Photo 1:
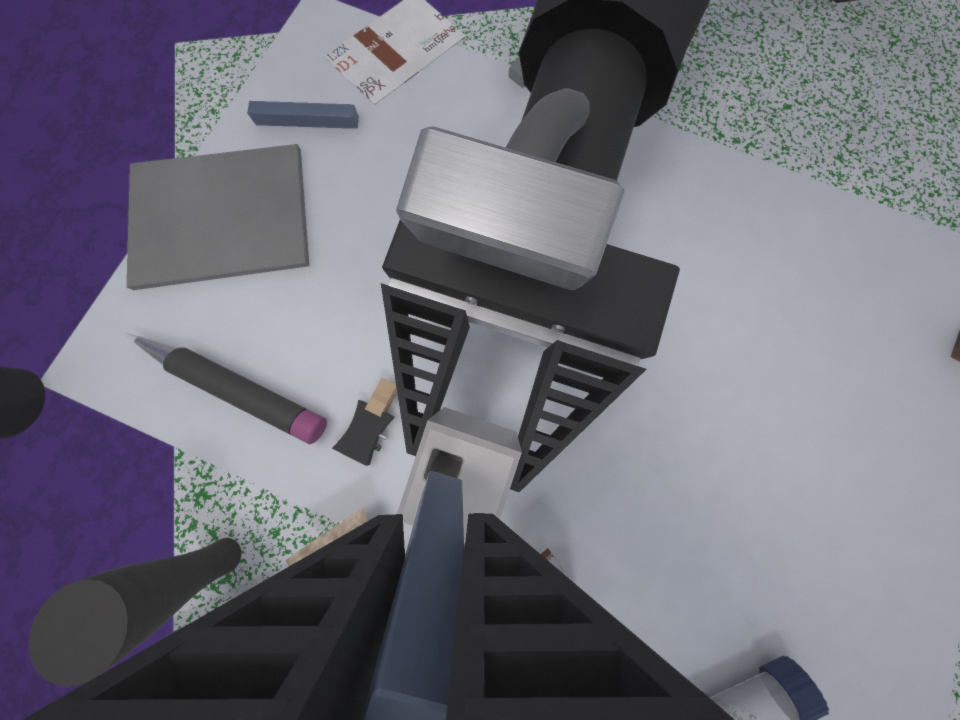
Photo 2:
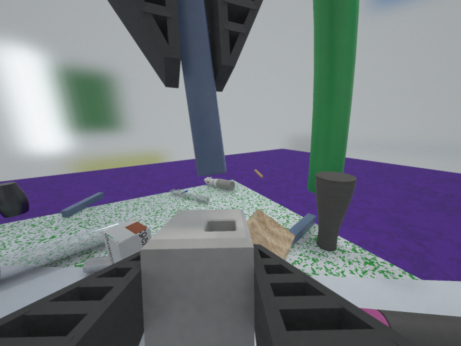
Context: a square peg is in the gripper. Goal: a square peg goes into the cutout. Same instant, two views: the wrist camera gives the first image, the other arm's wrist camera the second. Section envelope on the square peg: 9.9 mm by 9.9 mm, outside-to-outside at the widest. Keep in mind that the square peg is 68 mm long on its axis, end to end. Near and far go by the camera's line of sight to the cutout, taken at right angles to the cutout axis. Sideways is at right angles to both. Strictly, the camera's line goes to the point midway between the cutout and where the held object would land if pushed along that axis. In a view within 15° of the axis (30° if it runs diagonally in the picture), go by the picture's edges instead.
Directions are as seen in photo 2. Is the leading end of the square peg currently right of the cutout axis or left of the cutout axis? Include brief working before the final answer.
Tip at [213, 173], cutout at [220, 224]
Gap along the axis ≈ 19.5 mm
Pushed straight in, it lands at [214, 225]
Its miss has a component of 6.7 px left
Scale that way ≈ 2.66 px/mm
Offset = 6.7 / 2.66 = 2.5 mm
=> left

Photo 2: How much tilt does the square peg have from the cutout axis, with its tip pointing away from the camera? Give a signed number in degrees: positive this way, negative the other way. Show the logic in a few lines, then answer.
If it were straight, the square peg would be seen about 86° from end-on
It's seen about 85° from end-on
Its tail end leans 86 - 85 = 1° closer to the camera, so its tip points farther from the camera
=> 1

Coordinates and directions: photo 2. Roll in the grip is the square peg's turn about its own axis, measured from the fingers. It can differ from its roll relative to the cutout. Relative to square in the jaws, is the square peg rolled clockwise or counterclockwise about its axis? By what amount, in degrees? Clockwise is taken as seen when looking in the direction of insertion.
19° clockwise

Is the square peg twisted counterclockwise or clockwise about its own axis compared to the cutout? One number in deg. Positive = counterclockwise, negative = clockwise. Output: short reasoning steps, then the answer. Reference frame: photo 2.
Across its tip, its midline runs from [200, 175] to [225, 172]
Matched to the cutout, that would run from [200, 175] to [225, 172]
So it's rolled about 0°
=> 0

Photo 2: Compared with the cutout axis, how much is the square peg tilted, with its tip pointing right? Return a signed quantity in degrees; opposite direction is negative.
7
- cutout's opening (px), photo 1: [443, 469]
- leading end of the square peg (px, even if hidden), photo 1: [441, 491]
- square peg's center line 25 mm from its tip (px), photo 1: [435, 534]
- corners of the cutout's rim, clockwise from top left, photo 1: [432, 447], [463, 458], [453, 490], [422, 479]
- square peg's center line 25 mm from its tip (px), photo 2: [203, 104]
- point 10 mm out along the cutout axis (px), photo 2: [220, 198]
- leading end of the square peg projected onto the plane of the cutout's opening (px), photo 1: [450, 470]
